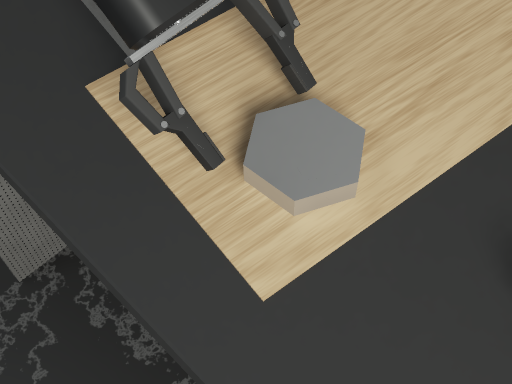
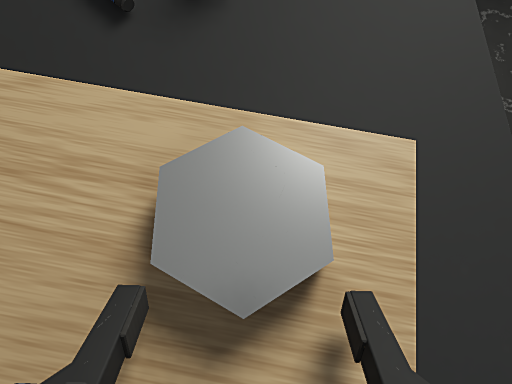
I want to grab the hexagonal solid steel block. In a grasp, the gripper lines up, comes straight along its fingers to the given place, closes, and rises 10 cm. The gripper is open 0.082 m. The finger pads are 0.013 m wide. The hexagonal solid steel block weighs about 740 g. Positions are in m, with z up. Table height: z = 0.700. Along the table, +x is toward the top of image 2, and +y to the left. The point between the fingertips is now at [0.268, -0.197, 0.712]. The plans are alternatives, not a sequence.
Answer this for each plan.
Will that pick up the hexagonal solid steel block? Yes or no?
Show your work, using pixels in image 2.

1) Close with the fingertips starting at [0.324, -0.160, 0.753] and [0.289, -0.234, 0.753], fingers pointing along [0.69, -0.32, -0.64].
Open fingertips: [144, 130] and [359, 225]
Their height above the table: 0.053 m
Way in: clear.
Between the pads: nothing. They close 0.038 m to the side of it.
Answer: No

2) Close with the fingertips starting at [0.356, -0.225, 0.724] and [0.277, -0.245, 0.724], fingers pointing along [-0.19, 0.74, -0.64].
Open fingertips: [305, 107] and [365, 274]
Their height above the table: 0.024 m
Way in: clear.
Between the pads: nothing. They close 0.003 m short of it.
Answer: No
